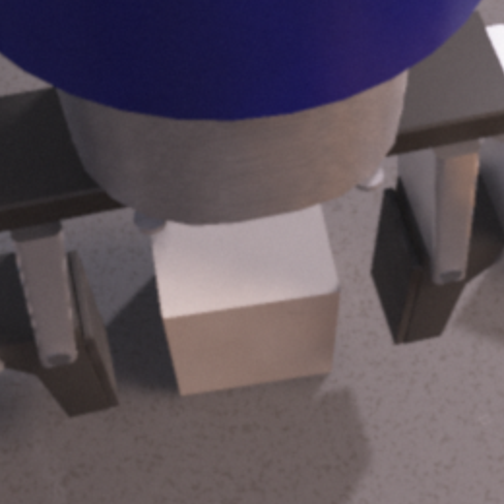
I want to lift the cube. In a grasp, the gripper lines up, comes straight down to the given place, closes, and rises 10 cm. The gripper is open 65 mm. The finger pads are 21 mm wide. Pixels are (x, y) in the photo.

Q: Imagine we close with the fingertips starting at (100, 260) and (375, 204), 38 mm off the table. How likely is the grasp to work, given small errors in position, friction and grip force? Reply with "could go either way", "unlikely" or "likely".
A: could go either way
